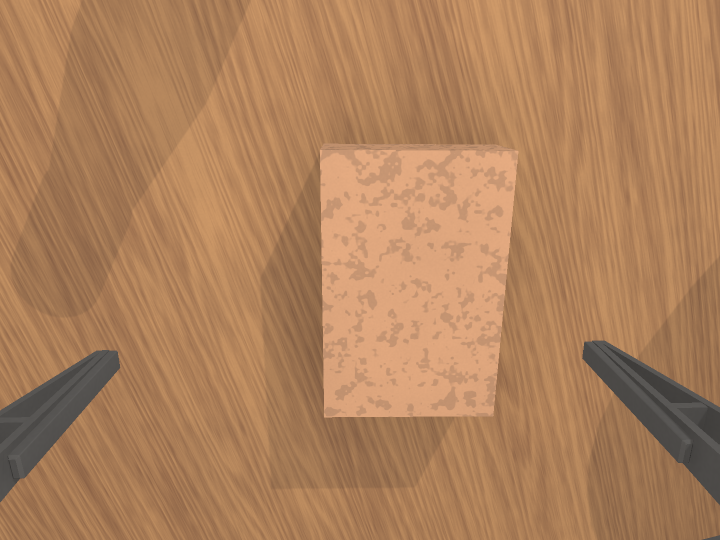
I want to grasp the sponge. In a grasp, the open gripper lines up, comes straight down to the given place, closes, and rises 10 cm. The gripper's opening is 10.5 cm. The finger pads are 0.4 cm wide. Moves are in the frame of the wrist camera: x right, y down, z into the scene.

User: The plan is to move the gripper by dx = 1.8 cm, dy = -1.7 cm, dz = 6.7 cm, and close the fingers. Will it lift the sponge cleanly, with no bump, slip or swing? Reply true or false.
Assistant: true
